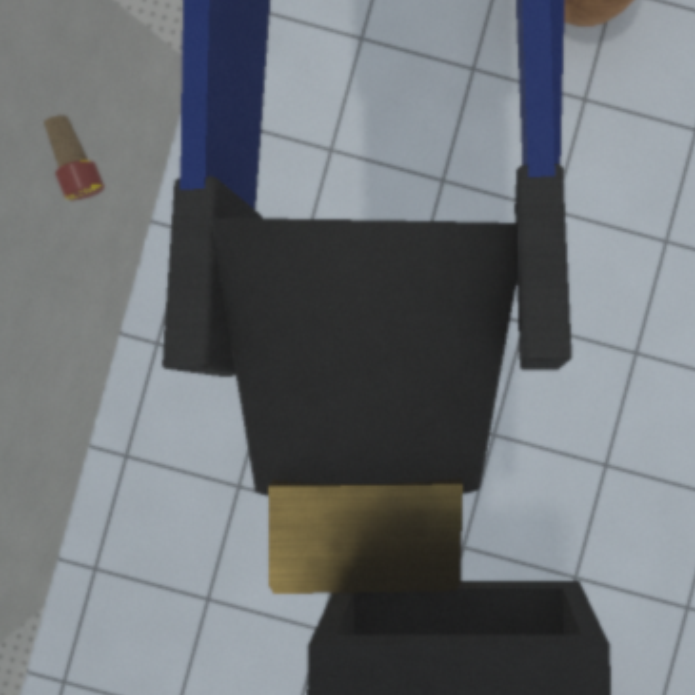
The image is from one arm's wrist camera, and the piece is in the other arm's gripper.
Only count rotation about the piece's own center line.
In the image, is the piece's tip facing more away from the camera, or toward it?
Away
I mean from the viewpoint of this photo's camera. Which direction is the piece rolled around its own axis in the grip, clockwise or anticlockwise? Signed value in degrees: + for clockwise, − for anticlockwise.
-8
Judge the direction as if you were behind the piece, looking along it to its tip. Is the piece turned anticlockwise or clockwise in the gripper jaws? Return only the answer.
Anticlockwise
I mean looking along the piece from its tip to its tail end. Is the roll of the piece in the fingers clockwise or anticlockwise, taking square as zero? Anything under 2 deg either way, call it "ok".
Clockwise
